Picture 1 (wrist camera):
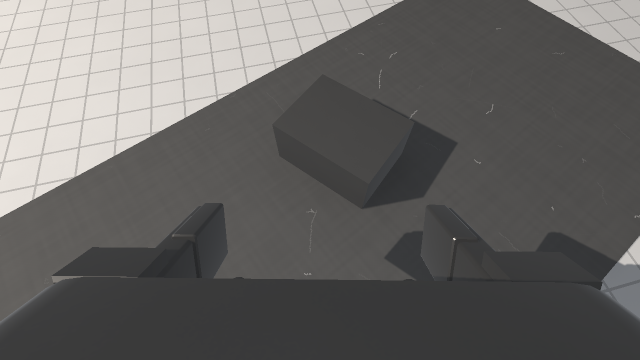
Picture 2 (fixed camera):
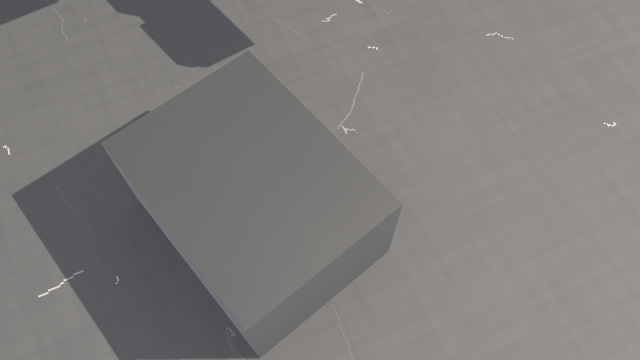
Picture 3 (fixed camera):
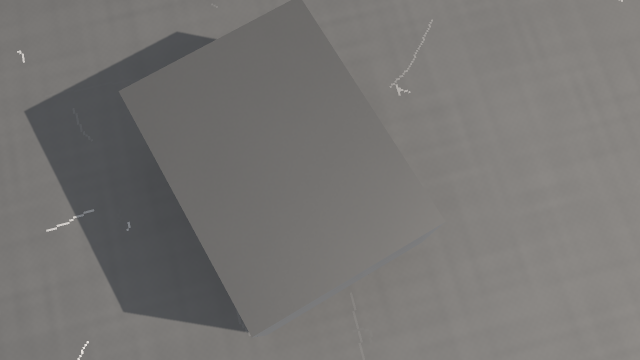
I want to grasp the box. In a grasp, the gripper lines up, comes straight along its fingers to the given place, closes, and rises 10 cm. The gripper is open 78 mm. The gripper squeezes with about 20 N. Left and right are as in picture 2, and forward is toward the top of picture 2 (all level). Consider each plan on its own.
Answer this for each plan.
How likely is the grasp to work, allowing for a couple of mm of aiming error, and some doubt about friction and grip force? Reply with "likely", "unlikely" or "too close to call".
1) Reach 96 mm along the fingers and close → unlikely
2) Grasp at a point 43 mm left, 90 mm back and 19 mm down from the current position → unlikely
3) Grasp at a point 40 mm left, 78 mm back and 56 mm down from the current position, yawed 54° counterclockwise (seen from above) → likely
